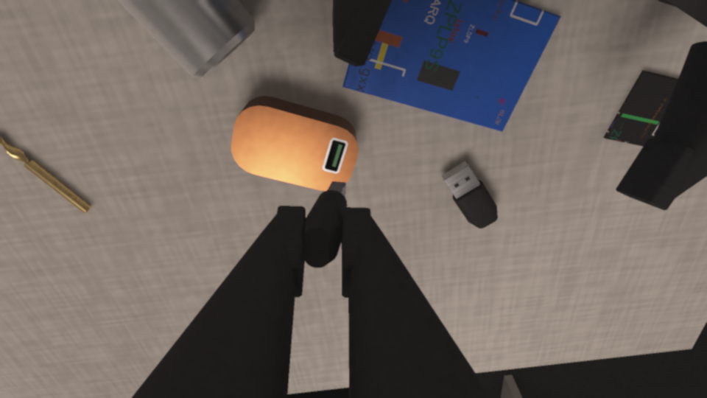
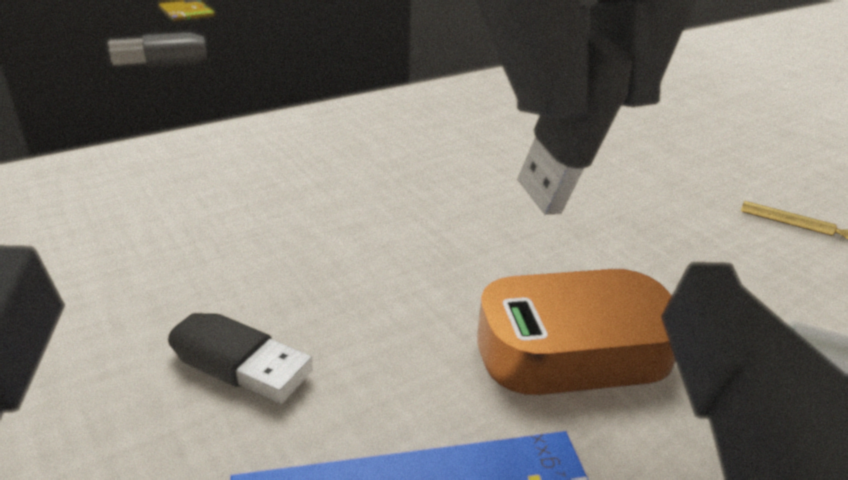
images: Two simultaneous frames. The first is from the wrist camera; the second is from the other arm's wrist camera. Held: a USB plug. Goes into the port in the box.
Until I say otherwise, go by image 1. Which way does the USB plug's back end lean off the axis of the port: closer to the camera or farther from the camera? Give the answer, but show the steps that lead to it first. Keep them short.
Leading end at [338, 199]
30 mm back along its center line: [319, 242]
If it were straight, that would be at [340, 261]
The difference has a component of 17.9 px closer to the camera
At about 3.25 px/mm, that's 17.9 / 3.25 = 5.5 mm
Its back end leans asin(5.5 / 30) = 11° that way, so its leading end points farther from the camera
Answer: closer
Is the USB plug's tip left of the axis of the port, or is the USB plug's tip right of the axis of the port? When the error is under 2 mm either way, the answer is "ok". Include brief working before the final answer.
Leading end at [338, 199], port at [335, 156]
Gap along the axis ≈ 32.2 mm
Pushed straight in, it lands at [337, 157]
Its miss has a component of 2.1 px right
Scale that way ≈ 2.57 px/mm
Offset = 2.1 / 2.57 = 0.8 mm
Answer: ok
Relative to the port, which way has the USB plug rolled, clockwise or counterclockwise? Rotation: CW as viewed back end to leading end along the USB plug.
counterclockwise
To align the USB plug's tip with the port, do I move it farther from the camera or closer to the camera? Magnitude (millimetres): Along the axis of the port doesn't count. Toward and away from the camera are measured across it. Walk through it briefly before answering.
Image 1: leading end at [338, 199], port at [335, 156]
Image 2: leading end at [538, 197], port at [524, 318]
Let g be the gap along the axis, d the offset away from image 1's camera, and s the offset to the right in image 1
s ≈ 0.8 mm
In image 1 it looks 13.6 mm out along the axis: 0.41 g + 0.91 d - 0.01 s = 13.6
In image 2 it looks 24.9 mm out along the axis: 0.77 g + 0.49 d - 0.4 s = 24.9
Solving: g = 32.6 mm, d = 0.3 mm
Answer: 0.3 mm closer
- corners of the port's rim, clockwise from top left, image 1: [332, 139], [346, 143], [337, 171], [324, 168]
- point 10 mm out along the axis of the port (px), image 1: [335, 167]
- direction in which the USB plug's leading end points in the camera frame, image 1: [0.11, -0.34, 0.93]
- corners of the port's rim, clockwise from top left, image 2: [506, 301], [527, 300], [544, 335], [521, 337]
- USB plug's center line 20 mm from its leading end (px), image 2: [577, 112]
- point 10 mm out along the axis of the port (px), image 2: [529, 283]
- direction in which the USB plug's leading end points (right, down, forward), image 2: [-0.26, 0.75, 0.61]
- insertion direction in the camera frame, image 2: [-0.04, 0.83, 0.55]
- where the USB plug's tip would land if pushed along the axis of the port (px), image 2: [519, 317]
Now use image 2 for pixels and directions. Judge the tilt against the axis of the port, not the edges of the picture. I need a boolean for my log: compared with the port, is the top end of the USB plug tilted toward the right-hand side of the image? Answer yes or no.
yes
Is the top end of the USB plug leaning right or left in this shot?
Right.
